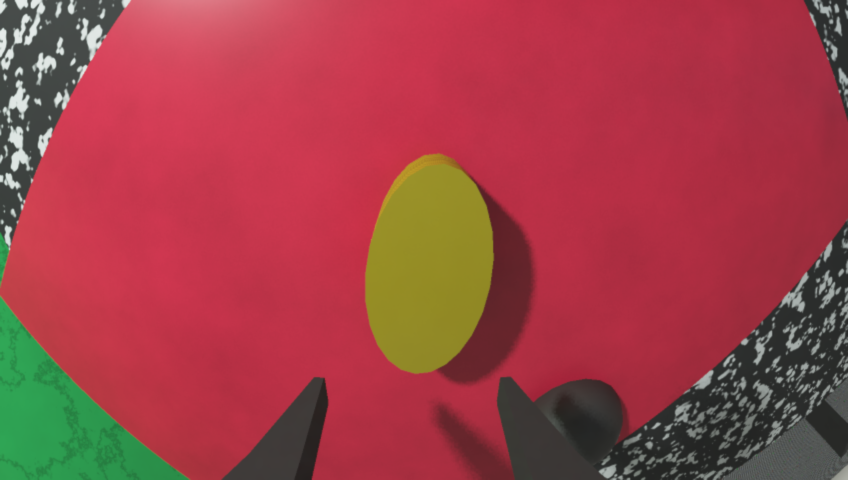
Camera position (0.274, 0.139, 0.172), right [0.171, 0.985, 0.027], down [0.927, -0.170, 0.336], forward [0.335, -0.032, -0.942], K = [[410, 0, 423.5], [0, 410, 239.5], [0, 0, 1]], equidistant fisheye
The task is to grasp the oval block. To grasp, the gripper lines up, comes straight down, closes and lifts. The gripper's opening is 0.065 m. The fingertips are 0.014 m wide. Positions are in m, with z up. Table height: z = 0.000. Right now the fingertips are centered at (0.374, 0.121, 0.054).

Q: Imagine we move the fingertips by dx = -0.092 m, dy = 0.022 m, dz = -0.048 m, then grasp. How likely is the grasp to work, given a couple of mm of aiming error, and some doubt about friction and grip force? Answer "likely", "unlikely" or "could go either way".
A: unlikely

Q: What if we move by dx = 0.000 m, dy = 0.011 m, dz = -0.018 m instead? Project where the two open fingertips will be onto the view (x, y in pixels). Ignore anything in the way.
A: (359, 358) and (516, 356)

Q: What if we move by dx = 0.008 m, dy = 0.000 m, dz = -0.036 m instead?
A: (345, 352) and (485, 352)
